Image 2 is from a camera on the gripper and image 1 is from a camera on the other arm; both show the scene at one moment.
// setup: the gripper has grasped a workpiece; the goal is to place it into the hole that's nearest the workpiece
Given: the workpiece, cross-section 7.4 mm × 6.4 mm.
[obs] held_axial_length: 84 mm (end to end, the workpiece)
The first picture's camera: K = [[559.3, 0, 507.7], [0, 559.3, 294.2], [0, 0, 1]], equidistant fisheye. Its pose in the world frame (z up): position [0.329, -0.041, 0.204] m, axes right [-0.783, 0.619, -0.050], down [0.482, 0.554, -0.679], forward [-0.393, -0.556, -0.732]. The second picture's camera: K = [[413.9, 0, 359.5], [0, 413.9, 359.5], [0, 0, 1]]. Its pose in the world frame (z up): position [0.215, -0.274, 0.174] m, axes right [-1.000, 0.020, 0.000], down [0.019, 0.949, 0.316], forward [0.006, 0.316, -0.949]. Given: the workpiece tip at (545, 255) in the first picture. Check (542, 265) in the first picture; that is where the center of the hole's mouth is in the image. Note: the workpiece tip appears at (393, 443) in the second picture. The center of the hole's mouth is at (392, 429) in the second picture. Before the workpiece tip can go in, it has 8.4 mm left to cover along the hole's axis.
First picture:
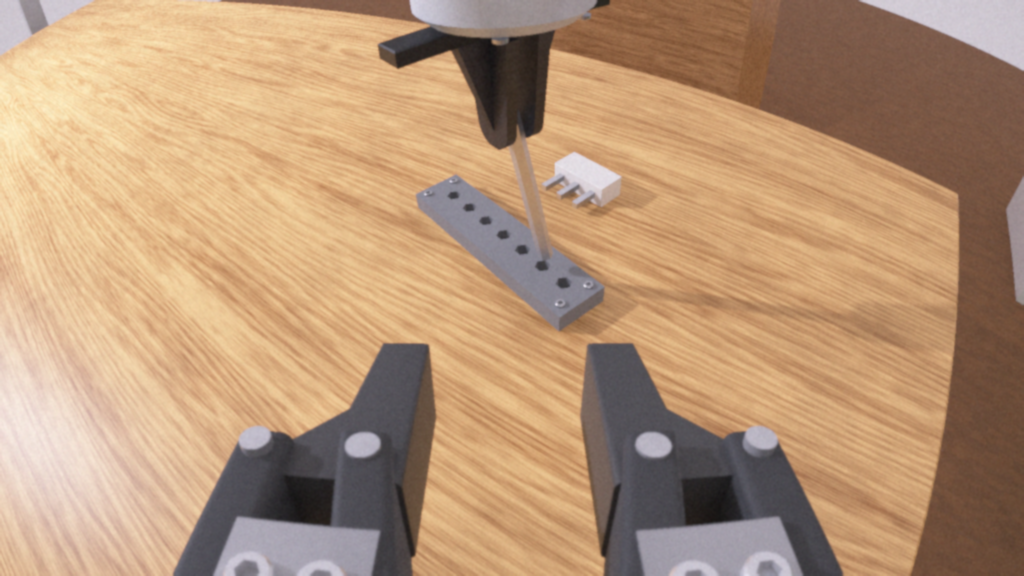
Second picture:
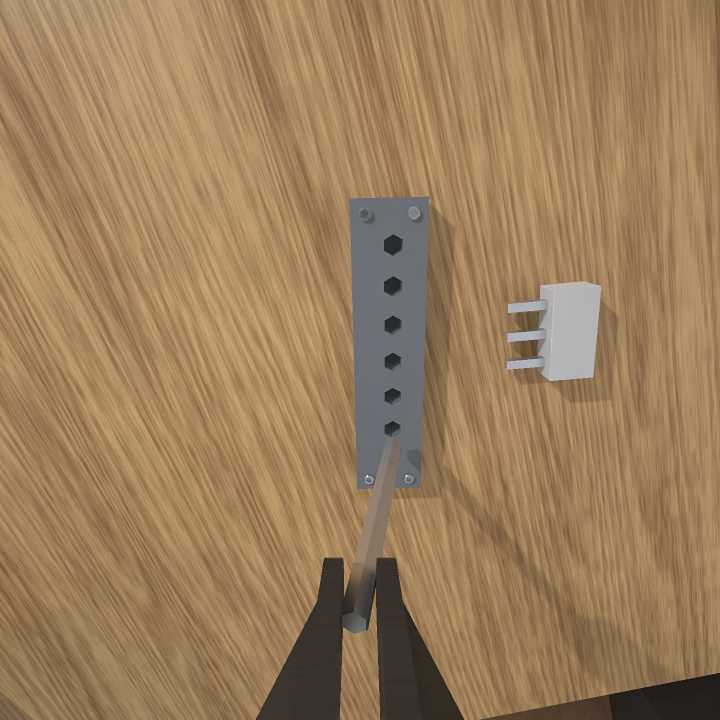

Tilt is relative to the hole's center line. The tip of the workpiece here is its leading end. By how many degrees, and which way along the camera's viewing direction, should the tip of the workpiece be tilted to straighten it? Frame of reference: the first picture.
5.9° toward the camera

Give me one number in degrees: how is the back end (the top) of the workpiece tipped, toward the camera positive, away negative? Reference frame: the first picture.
+5.9°

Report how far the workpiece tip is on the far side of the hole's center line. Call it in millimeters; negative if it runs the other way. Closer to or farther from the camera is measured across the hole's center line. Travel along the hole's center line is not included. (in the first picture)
-1.7

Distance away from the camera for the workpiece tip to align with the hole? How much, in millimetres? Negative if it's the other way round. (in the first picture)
1.7

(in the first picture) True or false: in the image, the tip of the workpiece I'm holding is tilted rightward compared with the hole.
True

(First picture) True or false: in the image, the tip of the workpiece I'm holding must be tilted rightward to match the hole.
False
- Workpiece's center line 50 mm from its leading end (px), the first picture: (525, 176)
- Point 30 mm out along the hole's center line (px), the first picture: (542, 217)
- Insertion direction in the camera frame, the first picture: [0.05, 0.68, 0.73]
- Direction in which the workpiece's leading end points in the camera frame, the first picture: [0.21, 0.59, 0.78]
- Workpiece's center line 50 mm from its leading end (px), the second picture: (375, 523)
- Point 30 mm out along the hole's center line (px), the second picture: (398, 468)
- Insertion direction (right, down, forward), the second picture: [0.00, -0.32, 0.95]
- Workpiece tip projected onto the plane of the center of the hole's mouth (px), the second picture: (392, 434)
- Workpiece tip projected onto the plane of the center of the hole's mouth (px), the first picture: (545, 268)

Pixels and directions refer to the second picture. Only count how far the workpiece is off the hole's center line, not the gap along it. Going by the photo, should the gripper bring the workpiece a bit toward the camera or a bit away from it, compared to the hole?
A bit toward the camera, 2.3 mm.

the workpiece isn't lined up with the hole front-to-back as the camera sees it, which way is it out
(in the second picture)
back, away from the camera

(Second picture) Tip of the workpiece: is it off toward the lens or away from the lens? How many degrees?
Away from the lens, 3.0°

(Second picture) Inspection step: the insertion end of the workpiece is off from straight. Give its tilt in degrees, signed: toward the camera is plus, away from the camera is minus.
-3.0°
